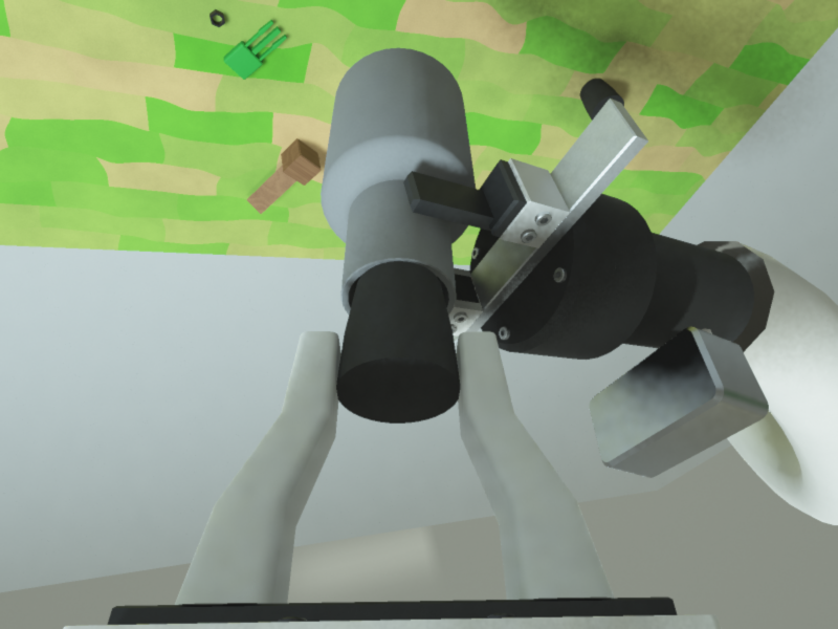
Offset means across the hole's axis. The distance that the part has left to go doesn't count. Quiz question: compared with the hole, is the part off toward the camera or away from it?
Toward it
